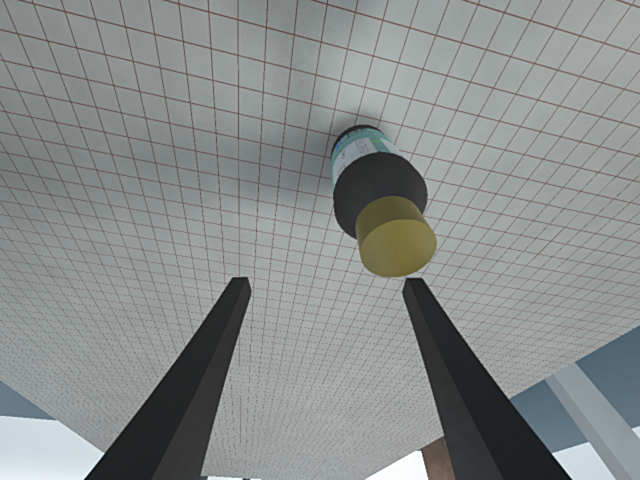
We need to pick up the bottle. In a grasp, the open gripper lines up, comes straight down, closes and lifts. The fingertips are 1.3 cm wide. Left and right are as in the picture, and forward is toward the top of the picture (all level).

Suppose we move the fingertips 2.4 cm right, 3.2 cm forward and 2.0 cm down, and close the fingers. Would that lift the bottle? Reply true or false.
true
